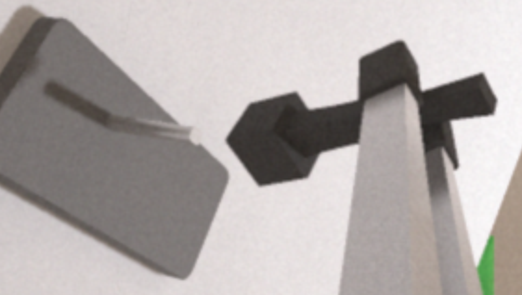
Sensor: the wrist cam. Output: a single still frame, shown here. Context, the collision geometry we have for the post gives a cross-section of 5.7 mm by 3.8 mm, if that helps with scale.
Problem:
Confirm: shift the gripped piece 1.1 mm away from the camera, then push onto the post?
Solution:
No. That move goes the wrong way. Tilt the gripped piece's tail end 16° down in the image and 13° away from the camera, pivoting on its leading end. Twist it 21° counterclockwise, as seen from its tail end. Move the gripped piece 1.1 mm toward the camera. Then slide it straight on.
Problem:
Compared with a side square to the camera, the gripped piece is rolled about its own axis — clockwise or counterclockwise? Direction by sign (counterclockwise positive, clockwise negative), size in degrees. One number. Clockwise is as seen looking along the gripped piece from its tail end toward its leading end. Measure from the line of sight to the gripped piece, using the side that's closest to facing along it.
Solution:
36
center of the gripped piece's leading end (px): (254, 144)
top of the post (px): (196, 136)
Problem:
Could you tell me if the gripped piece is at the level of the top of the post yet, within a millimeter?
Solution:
no
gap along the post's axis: 16.9 mm
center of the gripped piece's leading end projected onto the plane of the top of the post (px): (198, 135)
